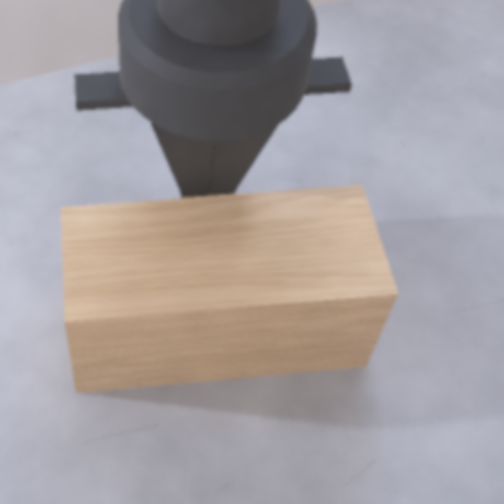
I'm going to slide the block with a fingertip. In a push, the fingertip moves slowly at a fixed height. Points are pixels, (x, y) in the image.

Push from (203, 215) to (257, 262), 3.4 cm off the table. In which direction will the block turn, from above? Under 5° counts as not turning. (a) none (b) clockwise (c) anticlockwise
b
